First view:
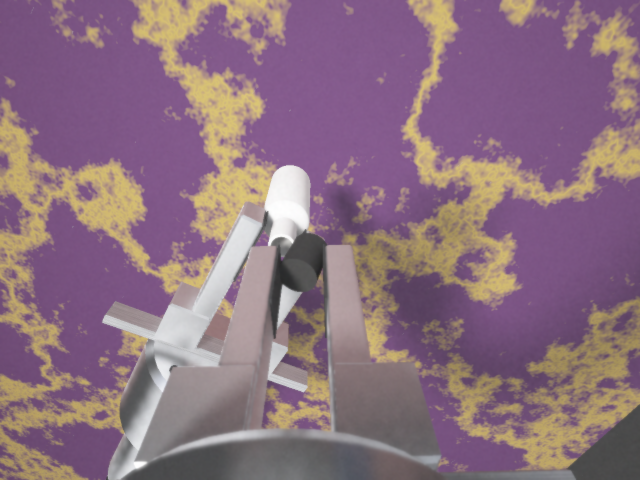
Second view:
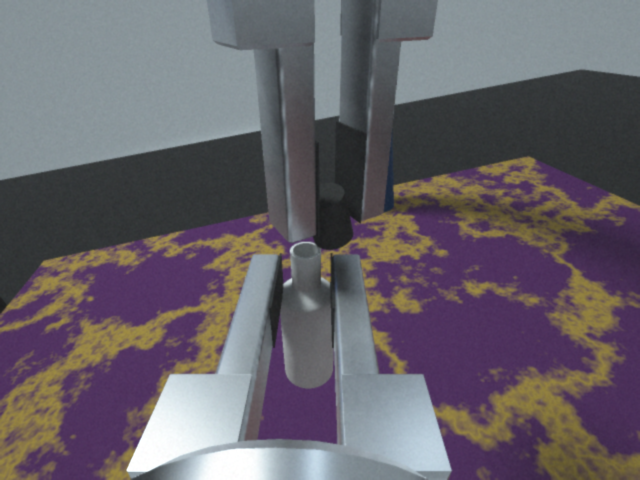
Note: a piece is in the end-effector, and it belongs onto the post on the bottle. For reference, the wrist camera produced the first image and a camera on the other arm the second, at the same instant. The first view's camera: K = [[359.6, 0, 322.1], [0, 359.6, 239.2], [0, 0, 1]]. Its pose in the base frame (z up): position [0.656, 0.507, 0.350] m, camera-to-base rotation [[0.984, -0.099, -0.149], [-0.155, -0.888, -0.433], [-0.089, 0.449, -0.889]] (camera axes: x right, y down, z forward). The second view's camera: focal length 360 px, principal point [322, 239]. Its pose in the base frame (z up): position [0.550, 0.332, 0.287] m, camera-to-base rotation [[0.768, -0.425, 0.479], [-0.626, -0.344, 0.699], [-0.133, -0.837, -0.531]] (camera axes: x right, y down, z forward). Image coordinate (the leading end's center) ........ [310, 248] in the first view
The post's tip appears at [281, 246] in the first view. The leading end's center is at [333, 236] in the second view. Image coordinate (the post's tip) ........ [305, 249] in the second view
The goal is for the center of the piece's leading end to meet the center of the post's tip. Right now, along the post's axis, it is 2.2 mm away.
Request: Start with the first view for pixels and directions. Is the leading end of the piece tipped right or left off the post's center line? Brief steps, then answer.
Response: Leading end at [310, 248]
20 mm back along its center line: [297, 274]
If it were straight, that would be at [310, 275]
The difference has a component of 12.7 px left
At about 2.46 px/mm, that's 12.7 / 2.46 = 5.2 mm
Its back end leans asin(5.2 / 20) = 15° that way, so its leading end points right
Answer: Right
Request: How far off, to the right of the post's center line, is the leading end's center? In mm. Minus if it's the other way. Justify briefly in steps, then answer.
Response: Leading end at [310, 248], post at [281, 246]
Gap along the axis ≈ 2.2 mm
Pushed straight on, it lands at [310, 246]
Its miss has a component of 28.9 px right
Scale that way ≈ 2.19 px/mm
Offset = 28.9 / 2.19 = 13.2 mm
Answer: 13.2
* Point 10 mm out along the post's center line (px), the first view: [280, 258]
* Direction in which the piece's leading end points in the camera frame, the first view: [0.24, -0.51, 0.83]
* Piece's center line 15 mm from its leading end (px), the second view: [325, 207]
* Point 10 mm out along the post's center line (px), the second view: [304, 228]
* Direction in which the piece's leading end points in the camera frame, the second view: [0.22, 0.73, 0.64]
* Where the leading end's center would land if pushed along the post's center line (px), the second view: [333, 240]
